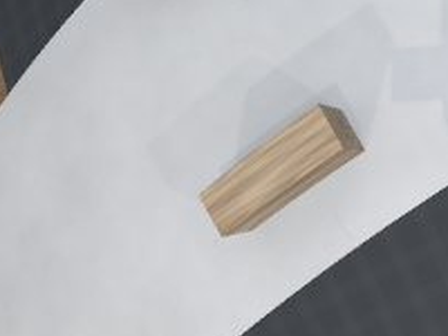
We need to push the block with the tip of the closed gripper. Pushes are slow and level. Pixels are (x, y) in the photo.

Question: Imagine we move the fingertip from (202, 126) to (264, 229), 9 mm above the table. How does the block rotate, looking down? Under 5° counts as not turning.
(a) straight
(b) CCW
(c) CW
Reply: b
